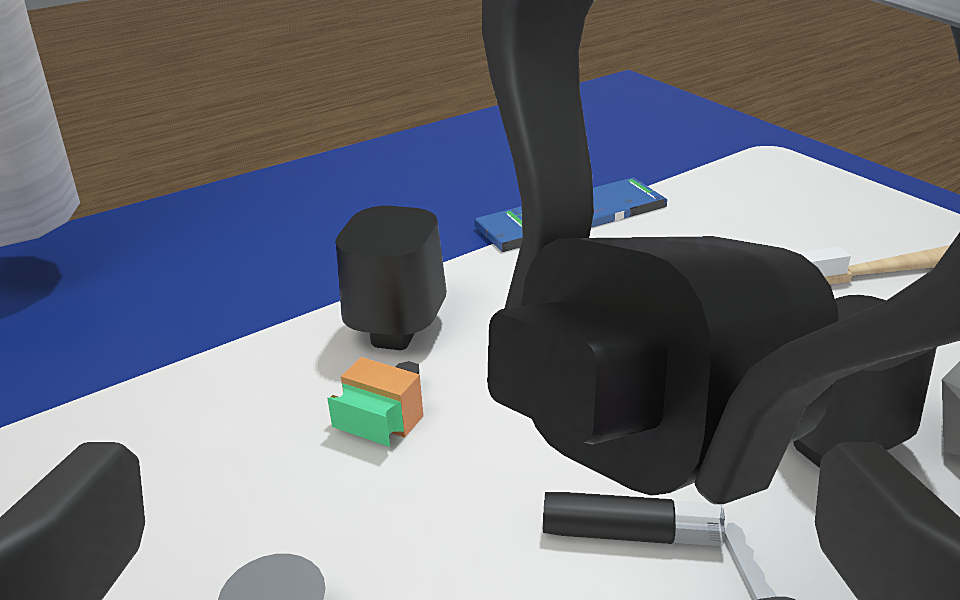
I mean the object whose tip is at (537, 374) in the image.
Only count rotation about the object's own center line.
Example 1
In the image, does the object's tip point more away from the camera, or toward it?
Toward
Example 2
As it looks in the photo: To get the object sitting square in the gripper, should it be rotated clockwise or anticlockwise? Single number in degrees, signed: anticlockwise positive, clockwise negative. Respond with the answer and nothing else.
-19
